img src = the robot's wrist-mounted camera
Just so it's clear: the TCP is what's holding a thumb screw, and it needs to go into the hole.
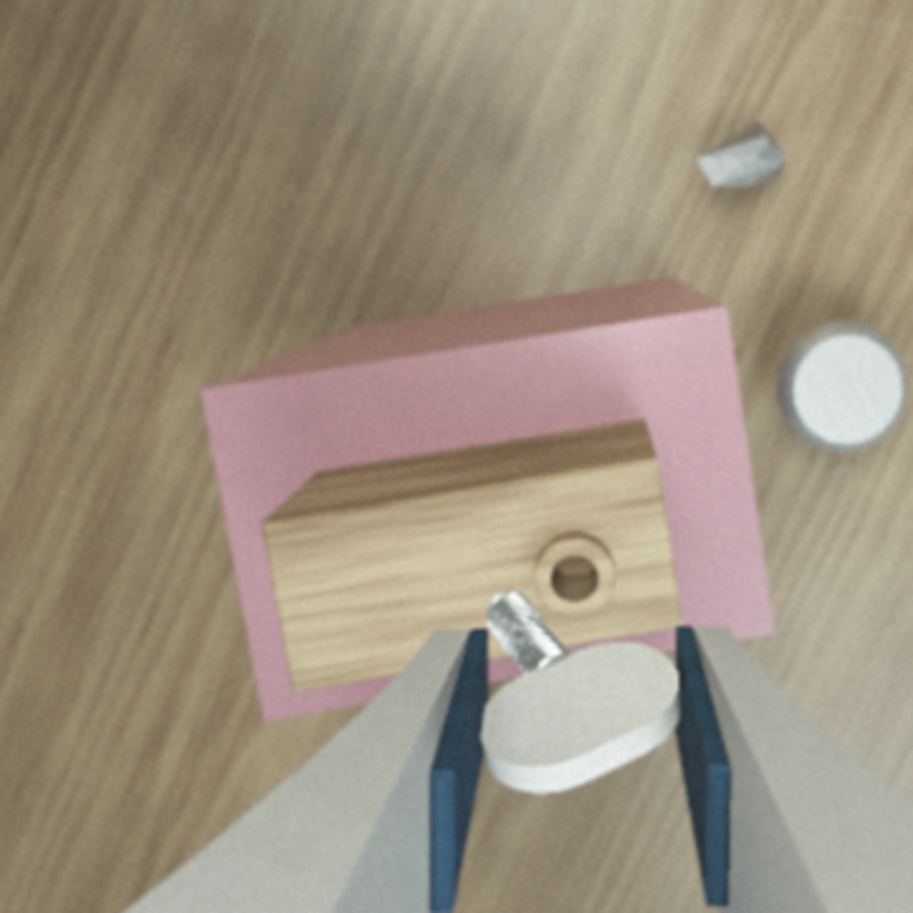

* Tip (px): (506, 609)
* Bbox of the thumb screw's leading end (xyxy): [486, 589, 526, 629]
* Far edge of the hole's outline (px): (571, 602)
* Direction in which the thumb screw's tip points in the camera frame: [-0.46, -0.25, 0.85]
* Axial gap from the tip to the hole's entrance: 12.3 mm
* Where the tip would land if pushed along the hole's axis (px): (512, 580)
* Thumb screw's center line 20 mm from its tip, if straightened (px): (494, 670)

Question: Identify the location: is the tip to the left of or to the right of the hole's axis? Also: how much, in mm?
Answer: 8.9 mm left

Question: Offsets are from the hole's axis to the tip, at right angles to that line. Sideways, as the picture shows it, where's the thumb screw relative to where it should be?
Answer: Too far left

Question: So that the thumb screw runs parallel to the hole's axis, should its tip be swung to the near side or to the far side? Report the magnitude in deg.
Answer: 8 deg to the far side

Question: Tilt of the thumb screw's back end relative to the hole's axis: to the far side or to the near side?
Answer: Far side

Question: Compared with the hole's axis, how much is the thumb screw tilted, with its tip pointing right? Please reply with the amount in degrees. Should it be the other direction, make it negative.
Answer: -25

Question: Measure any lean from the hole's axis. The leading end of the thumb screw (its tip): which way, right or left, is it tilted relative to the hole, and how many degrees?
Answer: Left, 25°
